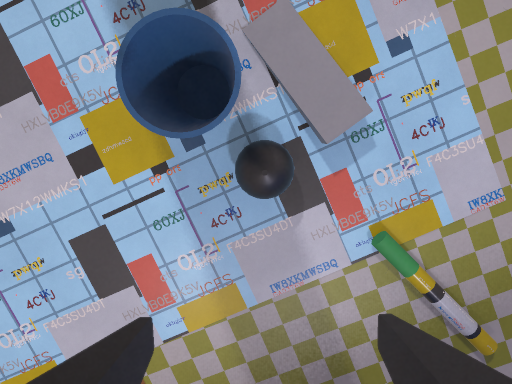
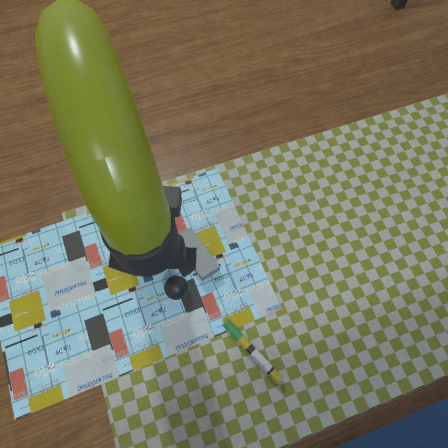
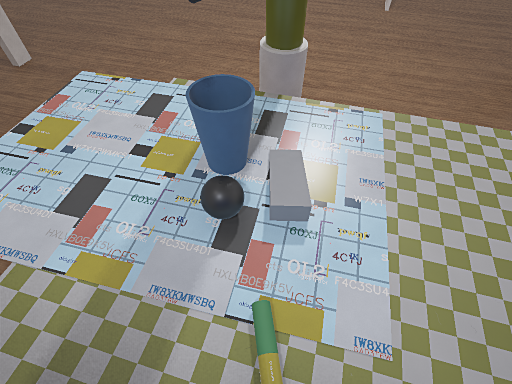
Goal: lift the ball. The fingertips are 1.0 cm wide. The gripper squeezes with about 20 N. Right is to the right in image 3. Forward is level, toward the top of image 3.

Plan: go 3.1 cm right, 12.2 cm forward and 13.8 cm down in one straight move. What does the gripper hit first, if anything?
The cup
